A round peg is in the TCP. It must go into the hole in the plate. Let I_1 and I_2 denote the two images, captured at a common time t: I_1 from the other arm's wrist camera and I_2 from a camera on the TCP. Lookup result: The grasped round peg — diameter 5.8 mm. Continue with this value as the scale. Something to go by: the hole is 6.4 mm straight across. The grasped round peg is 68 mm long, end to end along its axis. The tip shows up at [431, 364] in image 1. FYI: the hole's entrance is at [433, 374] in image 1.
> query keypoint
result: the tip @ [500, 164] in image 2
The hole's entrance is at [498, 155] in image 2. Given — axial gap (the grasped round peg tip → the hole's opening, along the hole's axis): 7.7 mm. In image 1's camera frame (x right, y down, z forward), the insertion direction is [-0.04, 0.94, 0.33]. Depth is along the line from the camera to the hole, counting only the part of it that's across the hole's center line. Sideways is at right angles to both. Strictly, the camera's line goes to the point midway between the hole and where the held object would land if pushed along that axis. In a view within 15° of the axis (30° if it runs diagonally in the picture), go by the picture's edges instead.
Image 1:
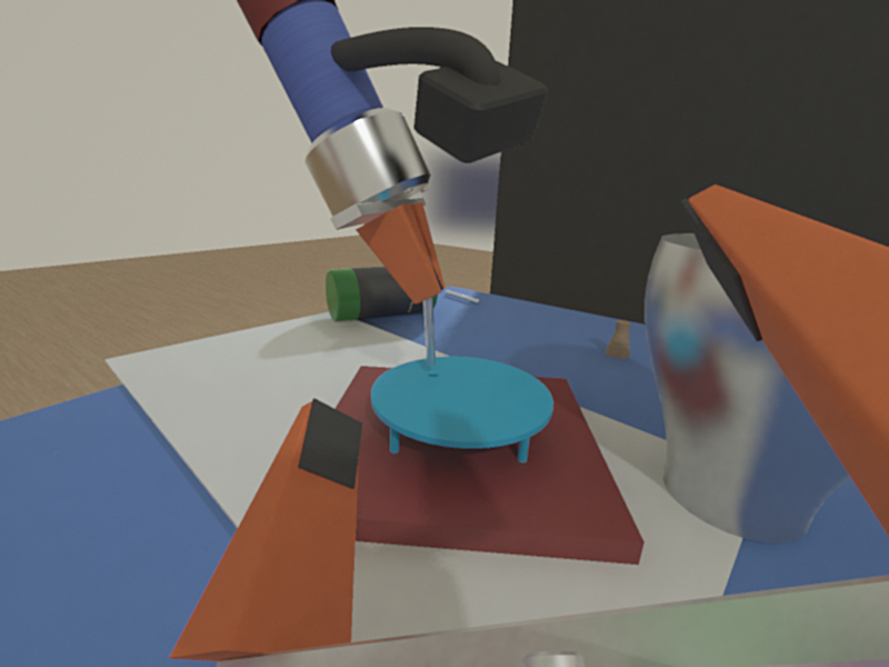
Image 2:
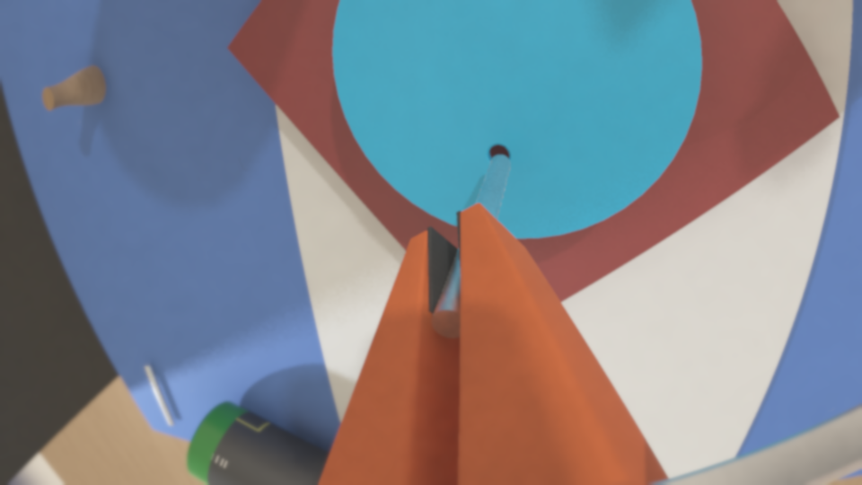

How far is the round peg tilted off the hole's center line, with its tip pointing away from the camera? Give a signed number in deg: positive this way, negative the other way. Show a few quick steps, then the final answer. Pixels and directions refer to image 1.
If it were straight, the round peg would be seen about 66° from end-on
It's seen about 68° from end-on
Its tail end leans 68 - 66 = 2° further from the camera, so its tip points nearer to the camera
=> -2
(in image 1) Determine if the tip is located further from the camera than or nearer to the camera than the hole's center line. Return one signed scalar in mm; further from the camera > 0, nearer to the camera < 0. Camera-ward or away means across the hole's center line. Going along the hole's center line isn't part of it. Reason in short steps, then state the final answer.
Image 1: tip at [431, 364], hole at [433, 374]
Image 2: tip at [500, 164], hole at [498, 155]
Let g be the gap along the axis, d the offset away from image 1's camera, and s the offset to the right in image 1
s ≈ -1.5 mm
In image 1 it looks 6.5 mm out along the axis: 0.91 g + 0.42 d = 6.5
In image 2 it looks 1.9 mm out along the axis: 0.32 g + 0.9 d - 0.29 s = 1.9
Solving: g = 7.6 mm, d = -1.1 mm
=> -1.1
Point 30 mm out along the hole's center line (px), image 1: [434, 330]
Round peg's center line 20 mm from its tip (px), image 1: [429, 334]
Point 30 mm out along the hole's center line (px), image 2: [478, 191]
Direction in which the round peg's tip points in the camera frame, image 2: [0.24, -0.49, 0.84]
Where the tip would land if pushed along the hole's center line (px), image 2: [504, 156]
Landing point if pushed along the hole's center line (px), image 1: [430, 375]
